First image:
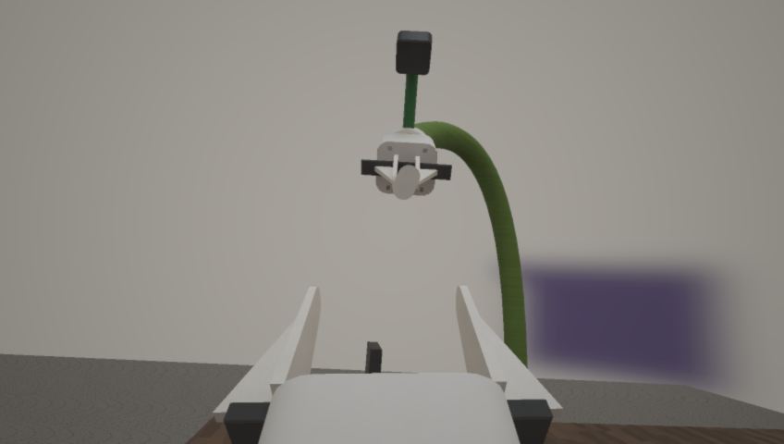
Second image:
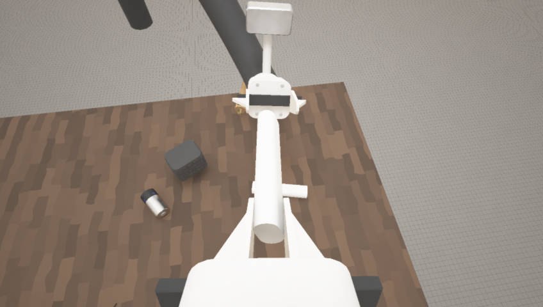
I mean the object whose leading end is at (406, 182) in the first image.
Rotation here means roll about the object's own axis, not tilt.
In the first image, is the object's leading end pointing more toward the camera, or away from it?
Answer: toward

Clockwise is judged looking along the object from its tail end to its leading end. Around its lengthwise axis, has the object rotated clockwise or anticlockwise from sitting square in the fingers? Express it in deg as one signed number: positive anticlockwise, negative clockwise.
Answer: 19
